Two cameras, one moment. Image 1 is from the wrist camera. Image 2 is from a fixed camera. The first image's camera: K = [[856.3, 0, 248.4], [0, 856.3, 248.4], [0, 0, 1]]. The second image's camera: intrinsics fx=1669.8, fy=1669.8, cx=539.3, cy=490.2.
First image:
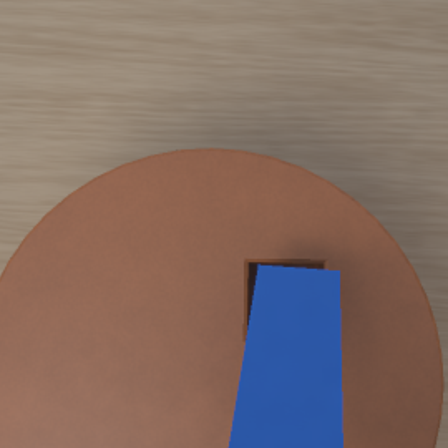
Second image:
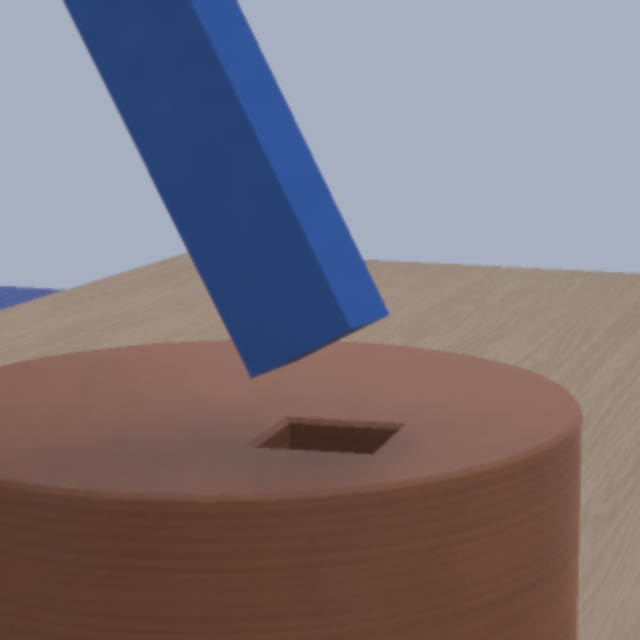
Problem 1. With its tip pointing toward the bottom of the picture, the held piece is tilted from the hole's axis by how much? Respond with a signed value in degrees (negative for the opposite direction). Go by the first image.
-28
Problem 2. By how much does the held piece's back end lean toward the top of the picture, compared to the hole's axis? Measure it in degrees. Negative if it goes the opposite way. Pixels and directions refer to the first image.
-28
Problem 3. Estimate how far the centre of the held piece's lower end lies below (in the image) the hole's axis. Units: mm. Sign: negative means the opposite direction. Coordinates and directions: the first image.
0.0
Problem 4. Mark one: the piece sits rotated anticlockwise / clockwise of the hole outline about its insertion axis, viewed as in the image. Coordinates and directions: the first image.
clockwise
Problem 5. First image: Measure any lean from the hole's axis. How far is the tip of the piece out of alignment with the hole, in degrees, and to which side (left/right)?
5 degrees, right
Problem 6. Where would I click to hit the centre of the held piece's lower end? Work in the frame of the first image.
(296, 303)
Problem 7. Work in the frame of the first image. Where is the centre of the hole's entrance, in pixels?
(285, 300)
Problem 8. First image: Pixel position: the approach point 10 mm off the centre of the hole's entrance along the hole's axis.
(287, 302)
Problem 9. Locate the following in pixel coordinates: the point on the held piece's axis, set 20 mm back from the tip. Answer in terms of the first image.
(292, 357)
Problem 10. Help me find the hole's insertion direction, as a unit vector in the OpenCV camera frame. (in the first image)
[0.01, 0.03, 1.00]
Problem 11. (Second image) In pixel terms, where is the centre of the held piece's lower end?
(322, 346)
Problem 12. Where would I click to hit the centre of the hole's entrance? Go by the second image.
(327, 434)
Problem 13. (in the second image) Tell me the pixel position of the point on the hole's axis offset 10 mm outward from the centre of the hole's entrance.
(326, 365)
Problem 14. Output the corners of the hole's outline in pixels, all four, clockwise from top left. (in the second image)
(251, 445), (289, 417), (400, 424), (368, 452)
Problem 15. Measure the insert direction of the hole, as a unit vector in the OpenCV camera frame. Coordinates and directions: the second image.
[-0.02, 0.96, 0.28]
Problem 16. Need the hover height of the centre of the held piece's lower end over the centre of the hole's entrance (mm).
13.0
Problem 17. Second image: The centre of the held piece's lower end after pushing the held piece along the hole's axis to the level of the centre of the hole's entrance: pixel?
(323, 437)
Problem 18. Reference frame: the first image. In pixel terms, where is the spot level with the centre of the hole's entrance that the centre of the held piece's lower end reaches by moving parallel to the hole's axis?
(293, 300)
